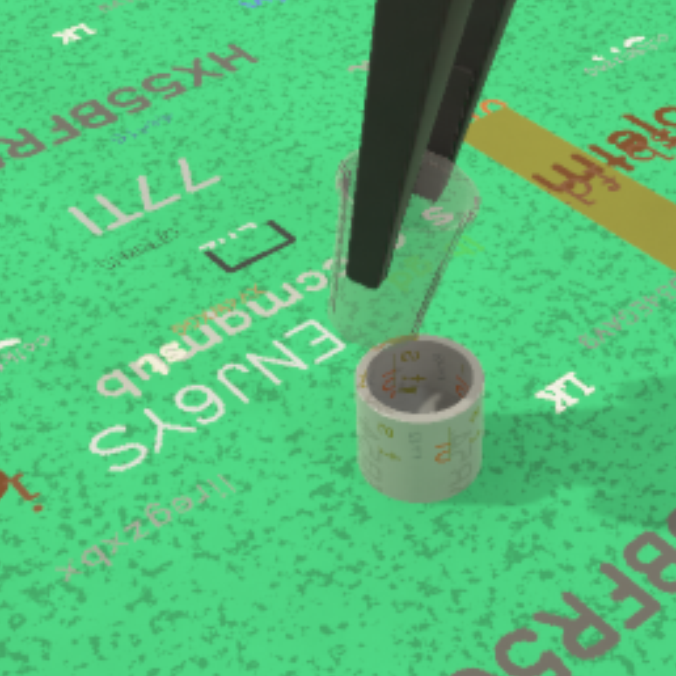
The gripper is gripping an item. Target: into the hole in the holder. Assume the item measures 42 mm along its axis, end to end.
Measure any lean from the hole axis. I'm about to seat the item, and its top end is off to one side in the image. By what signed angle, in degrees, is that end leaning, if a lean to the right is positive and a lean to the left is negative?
13°
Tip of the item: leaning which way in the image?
Left
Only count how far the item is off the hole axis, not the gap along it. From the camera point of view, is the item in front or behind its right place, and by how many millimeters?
Behind, 5 mm
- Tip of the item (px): (373, 318)
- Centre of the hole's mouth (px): (419, 375)
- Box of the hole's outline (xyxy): [365, 340, 473, 413]
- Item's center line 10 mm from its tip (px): (381, 288)
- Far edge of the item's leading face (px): (373, 288)
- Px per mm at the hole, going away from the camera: 2.7
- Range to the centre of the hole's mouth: 37.2 cm
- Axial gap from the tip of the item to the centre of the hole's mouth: 0.015 m
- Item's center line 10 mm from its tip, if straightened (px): (372, 287)
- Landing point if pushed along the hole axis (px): (375, 363)
